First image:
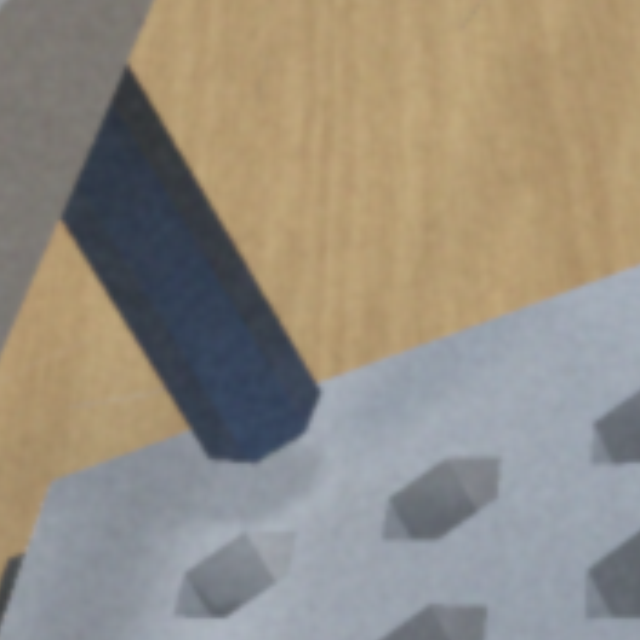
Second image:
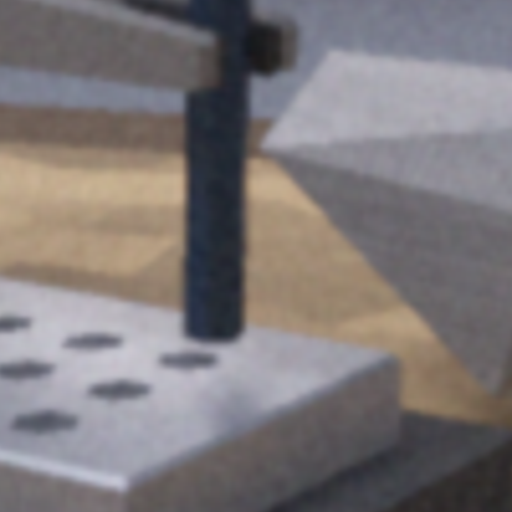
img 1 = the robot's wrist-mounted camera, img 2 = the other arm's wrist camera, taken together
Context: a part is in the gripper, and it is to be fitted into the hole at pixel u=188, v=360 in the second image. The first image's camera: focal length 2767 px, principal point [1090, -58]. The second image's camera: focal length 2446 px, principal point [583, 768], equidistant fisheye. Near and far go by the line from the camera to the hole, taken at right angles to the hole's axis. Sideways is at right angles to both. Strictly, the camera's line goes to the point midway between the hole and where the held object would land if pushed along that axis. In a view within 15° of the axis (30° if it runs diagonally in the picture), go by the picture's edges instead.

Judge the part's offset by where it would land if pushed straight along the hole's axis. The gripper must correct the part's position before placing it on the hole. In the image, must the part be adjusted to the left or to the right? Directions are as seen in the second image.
To the left
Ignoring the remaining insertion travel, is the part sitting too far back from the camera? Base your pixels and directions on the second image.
No.
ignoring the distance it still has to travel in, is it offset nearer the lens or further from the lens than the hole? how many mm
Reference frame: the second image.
nearer the lens, 7 mm
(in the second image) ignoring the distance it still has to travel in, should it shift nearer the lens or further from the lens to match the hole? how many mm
further from the lens, 7 mm
